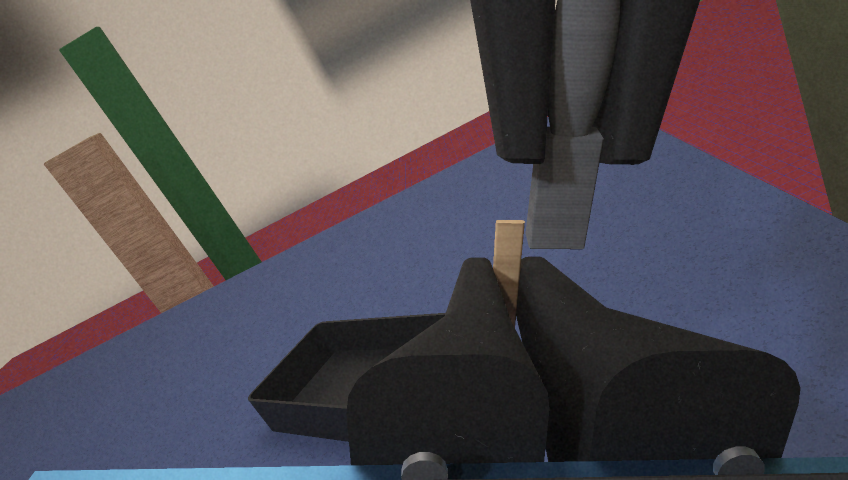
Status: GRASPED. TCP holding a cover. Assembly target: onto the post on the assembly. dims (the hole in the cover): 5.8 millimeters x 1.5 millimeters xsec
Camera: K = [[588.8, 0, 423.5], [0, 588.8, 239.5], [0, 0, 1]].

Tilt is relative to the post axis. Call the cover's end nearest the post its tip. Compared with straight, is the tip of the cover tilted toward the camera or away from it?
The tip is tilted 2° toward the camera.
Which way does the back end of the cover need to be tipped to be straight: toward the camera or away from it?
The back end needs to be tipped toward the camera.
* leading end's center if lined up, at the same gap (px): [510, 220]
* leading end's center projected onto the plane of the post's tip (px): [553, 243]
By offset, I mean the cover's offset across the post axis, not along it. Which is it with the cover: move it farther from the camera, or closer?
Move it farther from the camera, 5.8 mm.
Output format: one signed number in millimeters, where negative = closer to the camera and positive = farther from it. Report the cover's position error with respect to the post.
-5.8
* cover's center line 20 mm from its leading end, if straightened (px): [567, 136]
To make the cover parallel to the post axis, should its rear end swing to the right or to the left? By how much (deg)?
1° left
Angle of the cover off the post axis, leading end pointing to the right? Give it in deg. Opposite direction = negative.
-1
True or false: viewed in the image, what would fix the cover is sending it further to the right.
False
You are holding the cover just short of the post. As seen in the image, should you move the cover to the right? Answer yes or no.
No
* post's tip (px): [510, 221]
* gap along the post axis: 0.3 mm
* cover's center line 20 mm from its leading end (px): [569, 134]
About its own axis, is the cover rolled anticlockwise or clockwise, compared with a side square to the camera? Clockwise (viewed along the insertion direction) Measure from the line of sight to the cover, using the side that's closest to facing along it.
anticlockwise
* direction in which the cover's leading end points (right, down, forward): [0.00, 0.85, 0.53]
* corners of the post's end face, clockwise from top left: [495, 220], [524, 220], [524, 223], [496, 223]
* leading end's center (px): [554, 241]
